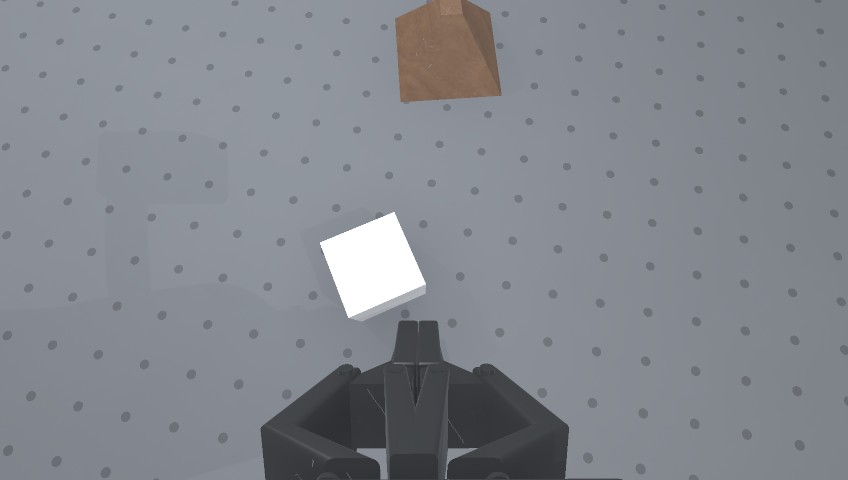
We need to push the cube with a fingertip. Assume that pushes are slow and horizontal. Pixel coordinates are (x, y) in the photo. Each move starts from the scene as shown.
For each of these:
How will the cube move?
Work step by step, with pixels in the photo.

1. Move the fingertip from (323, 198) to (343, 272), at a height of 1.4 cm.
Center of mass: (376, 270)
Looking along the push, its line passes 1.5 cm right of the center of mass.
Pushing on the right turns it counterclockwise.
Answer: It slides, and turns counterclockwise by about 60° (seen from above).

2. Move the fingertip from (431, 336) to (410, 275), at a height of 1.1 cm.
Center of mass: (376, 270)
Looking along the push, its line passes 1.3 cm right of the center of mass.
Pushing on the right turns it counterclockwise.
Answer: It slides, and turns counterclockwise by about 40° (seen from above).

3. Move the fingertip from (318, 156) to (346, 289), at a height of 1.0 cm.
Center of mass: (376, 270)
Looking along the push, its line passes 1.6 cm right of the center of mass.
Pushing on the right turns it counterclockwise.
Answer: It slides, and turns counterclockwise by about 70° (seen from above).
